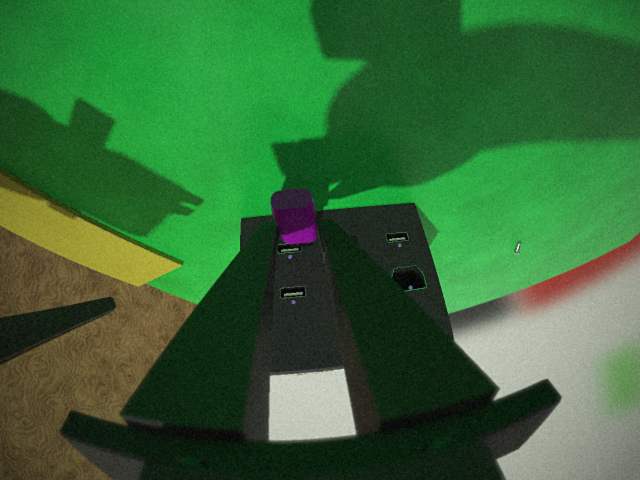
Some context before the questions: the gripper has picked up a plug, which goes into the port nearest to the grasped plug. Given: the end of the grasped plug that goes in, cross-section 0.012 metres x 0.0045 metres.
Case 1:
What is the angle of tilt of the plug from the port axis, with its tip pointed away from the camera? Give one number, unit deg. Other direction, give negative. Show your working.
Tip at (301, 243)
30 mm back along its center line: (296, 220)
If it were straight, that would be at (298, 210)
The difference has a component of 8.4 px nearer to the camera
At about 1.88 px/mm, that's 8.4 / 1.88 = 4.5 mm
Its tail end leans asin(4.5 / 30) = 9° that way, so its tip points further from the camera
=> 9
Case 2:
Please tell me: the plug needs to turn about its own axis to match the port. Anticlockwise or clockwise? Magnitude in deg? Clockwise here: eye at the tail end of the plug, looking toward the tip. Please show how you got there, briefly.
Across its tip, its midline runs from (290, 244) to (313, 242)
Matched to the port, that would run from (290, 244) to (313, 241)
So it's rolled about 2° clockwise
=> anticlockwise, 2°
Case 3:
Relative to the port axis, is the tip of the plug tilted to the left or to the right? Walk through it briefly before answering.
Tip at (301, 243)
30 mm back along its center line: (296, 220)
If it were straight, that would be at (298, 210)
The difference has a component of 3.7 px to the left
At about 2.27 px/mm, that's 3.7 / 2.27 = 1.6 mm
Its tail end leans asin(1.6 / 30) = 3° that way, so its tip points to the right
=> right
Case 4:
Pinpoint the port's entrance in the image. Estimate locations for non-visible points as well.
(289, 248)
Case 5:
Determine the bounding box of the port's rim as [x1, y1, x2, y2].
[277, 242, 301, 253]
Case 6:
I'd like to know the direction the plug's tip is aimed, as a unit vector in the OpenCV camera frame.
[0.03, 0.37, 0.93]
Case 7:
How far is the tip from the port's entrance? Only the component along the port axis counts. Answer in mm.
4.5 mm
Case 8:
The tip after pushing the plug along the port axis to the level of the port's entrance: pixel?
(302, 246)
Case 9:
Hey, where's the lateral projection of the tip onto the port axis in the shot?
(288, 244)
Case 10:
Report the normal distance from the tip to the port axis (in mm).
7.0 mm
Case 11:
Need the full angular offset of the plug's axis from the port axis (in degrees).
9°
